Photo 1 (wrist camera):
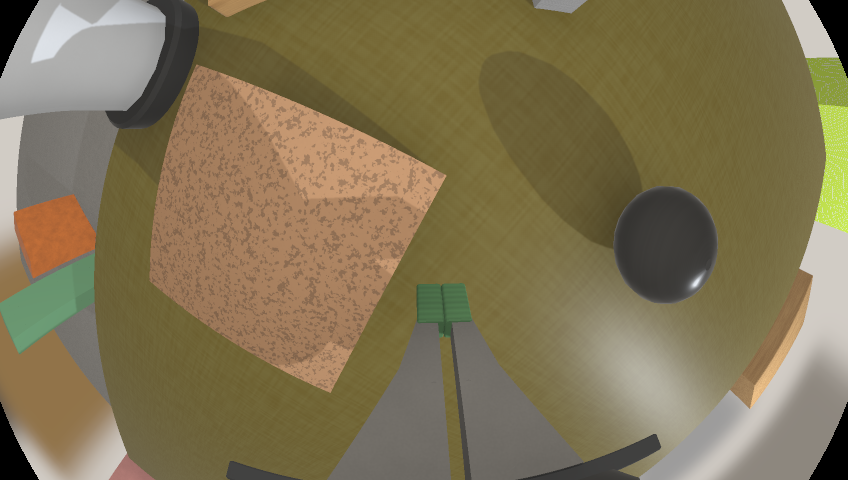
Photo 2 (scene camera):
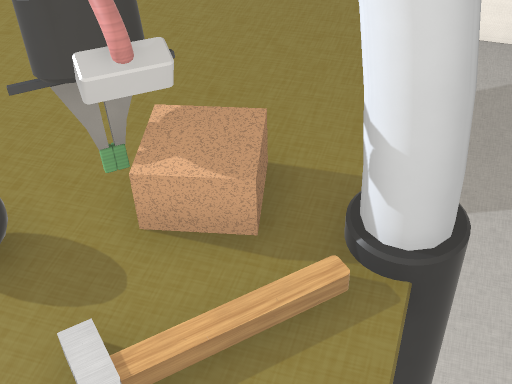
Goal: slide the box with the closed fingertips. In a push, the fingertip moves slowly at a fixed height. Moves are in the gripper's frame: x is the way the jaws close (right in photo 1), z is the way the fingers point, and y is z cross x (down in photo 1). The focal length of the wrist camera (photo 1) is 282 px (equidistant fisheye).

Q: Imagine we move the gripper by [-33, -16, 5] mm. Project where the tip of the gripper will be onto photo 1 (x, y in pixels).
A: [357, 253]

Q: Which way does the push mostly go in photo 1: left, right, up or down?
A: left

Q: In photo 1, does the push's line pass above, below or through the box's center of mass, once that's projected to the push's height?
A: Through it

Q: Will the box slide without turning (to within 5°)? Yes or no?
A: Yes

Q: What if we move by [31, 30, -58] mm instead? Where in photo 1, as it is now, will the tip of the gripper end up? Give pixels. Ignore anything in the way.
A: [525, 443]

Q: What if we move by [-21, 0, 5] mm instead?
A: [390, 284]

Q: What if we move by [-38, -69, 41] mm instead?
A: [351, 107]
